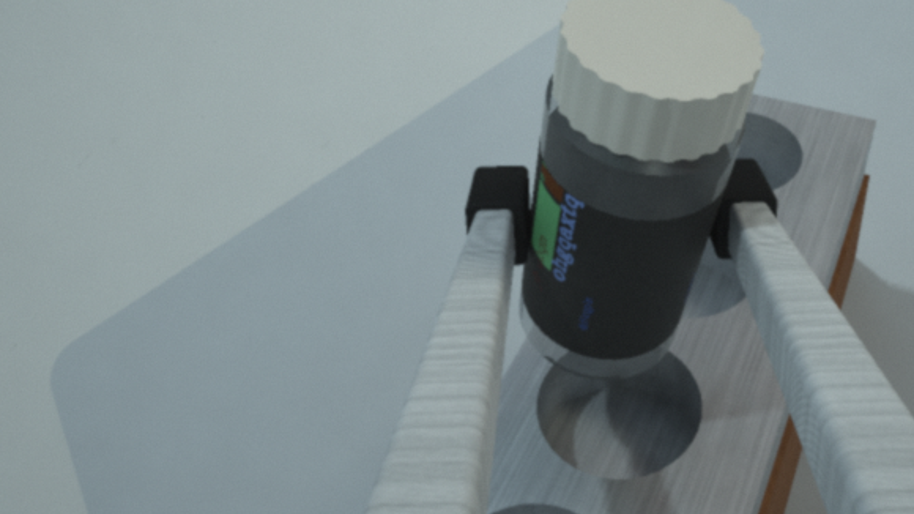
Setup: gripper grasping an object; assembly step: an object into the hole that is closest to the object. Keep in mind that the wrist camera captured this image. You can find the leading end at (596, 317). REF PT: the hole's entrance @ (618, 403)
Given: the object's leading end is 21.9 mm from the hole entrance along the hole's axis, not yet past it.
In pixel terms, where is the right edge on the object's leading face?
(664, 321)
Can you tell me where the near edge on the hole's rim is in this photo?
(622, 479)
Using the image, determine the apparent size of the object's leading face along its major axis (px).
138 px
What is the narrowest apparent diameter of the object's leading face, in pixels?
110 px
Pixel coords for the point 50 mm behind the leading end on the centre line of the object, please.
(637, 142)
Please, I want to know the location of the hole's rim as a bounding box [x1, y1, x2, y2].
[536, 336, 702, 479]
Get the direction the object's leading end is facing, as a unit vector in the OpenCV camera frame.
[-0.12, 0.69, 0.72]
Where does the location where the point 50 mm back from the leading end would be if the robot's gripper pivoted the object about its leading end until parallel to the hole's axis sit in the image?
(587, 133)
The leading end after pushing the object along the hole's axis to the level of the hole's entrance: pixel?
(600, 378)
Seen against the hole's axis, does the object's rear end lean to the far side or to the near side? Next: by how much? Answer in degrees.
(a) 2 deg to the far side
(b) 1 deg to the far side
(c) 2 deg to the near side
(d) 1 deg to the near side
c
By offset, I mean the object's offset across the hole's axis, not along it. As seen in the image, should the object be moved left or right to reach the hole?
Right
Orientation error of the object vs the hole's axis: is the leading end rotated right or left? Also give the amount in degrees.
left, 10 deg
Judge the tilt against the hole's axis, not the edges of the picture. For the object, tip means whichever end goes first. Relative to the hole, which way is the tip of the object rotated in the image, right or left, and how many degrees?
Left, 10 degrees
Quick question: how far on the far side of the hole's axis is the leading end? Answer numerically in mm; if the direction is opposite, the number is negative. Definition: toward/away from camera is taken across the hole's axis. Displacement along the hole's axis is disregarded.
6.8
